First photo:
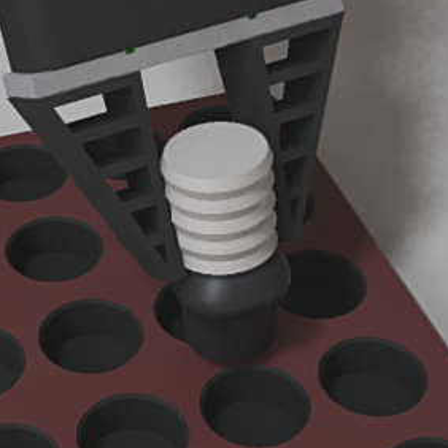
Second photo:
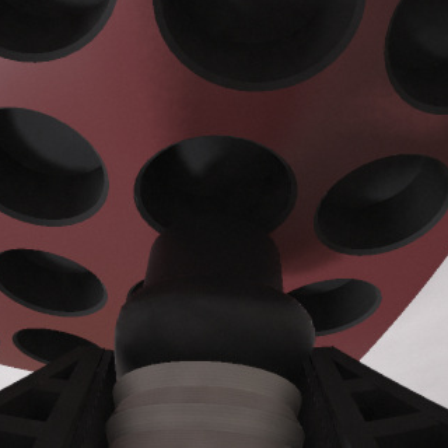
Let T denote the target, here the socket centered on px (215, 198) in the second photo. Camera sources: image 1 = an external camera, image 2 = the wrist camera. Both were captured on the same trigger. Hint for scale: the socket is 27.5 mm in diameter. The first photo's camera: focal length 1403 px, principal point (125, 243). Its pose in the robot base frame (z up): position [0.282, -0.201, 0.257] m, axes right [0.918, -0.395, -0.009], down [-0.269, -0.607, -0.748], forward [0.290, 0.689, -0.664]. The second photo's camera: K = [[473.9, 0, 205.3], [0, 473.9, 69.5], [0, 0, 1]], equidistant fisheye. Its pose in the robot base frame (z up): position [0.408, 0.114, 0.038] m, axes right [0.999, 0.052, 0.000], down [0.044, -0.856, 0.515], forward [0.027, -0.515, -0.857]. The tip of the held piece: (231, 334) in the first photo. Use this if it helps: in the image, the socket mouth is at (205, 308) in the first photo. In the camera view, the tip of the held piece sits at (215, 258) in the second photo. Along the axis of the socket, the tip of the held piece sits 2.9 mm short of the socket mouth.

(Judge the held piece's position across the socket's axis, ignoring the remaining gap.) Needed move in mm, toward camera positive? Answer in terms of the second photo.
14.5 mm
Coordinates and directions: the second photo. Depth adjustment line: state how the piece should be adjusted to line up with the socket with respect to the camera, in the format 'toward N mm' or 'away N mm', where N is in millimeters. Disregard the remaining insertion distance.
toward 14.5 mm
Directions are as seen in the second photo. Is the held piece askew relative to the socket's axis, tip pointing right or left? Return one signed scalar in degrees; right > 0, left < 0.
2.8
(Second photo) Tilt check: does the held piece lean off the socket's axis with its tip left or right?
Right
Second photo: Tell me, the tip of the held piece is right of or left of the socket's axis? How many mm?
0.3 mm left
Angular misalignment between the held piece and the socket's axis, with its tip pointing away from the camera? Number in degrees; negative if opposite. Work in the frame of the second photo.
7.0
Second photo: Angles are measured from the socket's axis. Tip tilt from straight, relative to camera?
7.0° away from the camera.
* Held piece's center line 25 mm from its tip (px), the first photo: (225, 262)
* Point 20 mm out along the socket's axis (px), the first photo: (207, 256)
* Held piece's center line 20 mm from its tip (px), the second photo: (210, 343)
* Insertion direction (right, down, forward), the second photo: [0.00, -0.52, 0.86]
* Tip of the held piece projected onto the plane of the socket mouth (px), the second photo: (214, 247)
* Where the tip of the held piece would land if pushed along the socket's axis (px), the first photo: (230, 341)
